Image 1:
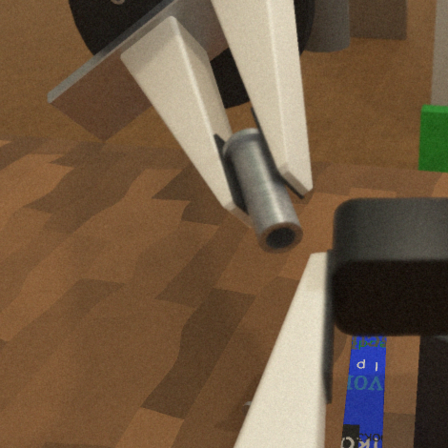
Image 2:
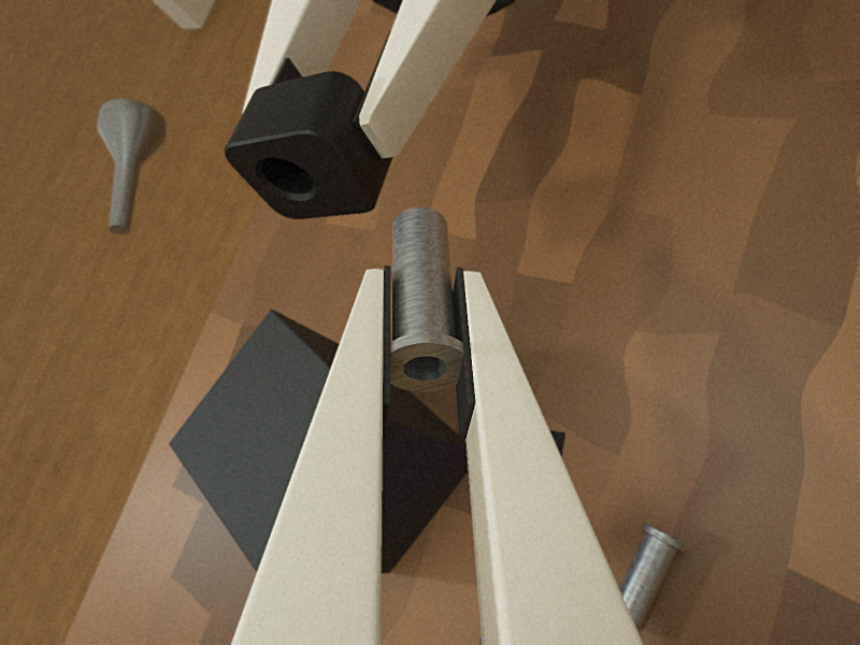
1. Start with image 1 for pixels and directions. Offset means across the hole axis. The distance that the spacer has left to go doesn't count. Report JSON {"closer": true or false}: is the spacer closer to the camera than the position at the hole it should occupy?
{"closer": false}
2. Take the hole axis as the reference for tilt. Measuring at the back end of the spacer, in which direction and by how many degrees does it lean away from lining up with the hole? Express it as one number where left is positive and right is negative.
+19°
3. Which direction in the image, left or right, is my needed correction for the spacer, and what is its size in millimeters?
Right, 29.8 mm
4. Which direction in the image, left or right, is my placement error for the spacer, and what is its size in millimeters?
Left, 29.8 mm
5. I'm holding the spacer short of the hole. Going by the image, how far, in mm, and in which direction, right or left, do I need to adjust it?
29.8 mm, right
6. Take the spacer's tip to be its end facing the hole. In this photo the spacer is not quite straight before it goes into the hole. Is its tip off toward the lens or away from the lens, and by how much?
Away from the lens, 2°
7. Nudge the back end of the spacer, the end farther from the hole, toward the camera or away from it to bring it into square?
Away from it
